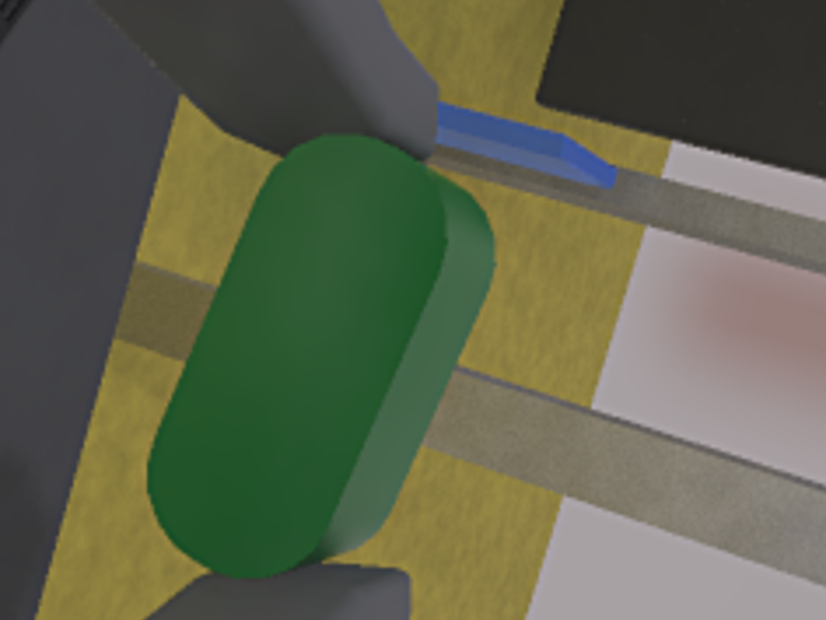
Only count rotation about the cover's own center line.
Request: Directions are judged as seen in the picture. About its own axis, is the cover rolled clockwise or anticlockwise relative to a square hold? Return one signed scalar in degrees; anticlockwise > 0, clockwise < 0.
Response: -21
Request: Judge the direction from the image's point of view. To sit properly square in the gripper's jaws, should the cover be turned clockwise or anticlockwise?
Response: anticlockwise
